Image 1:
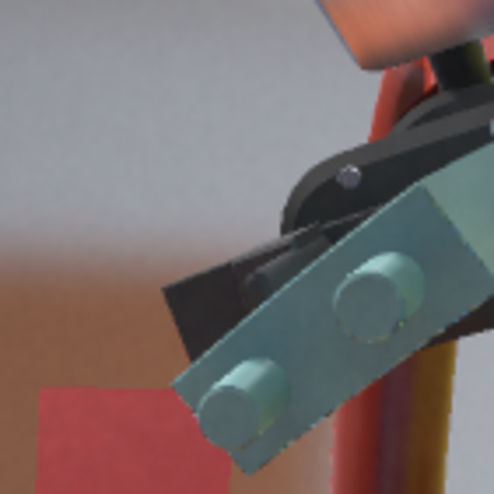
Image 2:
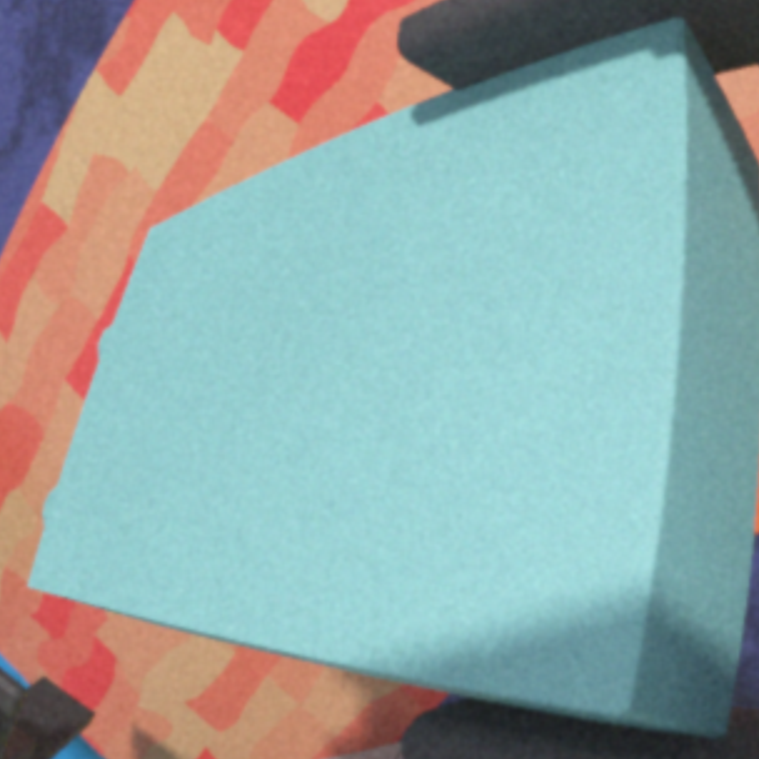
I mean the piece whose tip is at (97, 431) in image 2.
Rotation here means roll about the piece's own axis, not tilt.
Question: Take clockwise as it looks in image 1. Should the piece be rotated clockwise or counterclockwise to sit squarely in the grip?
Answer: Clockwise
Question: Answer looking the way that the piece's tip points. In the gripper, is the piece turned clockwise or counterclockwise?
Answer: Clockwise
